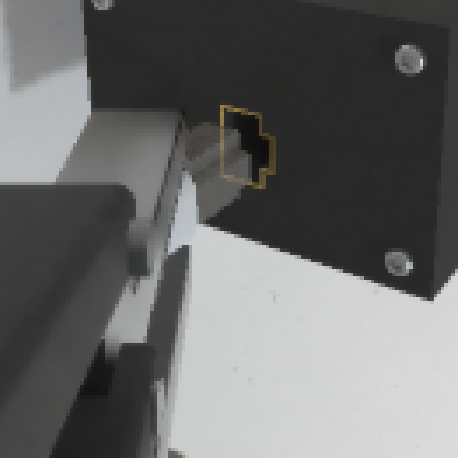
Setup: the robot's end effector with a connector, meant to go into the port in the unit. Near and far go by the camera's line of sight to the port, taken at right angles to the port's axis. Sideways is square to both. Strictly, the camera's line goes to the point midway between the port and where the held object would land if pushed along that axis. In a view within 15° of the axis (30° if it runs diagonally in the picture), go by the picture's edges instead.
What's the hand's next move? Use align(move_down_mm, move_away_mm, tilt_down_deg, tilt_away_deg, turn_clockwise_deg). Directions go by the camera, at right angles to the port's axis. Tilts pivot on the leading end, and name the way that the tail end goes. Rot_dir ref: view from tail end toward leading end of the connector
align(0.1, -0.1, 0, 0, 0)
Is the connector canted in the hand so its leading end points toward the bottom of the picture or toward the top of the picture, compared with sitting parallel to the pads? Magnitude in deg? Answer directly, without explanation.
0°
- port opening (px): (241, 146)
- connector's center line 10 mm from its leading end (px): (185, 182)
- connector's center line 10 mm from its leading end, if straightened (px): (185, 182)
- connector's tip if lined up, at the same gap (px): (223, 158)
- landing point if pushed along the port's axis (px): (241, 146)
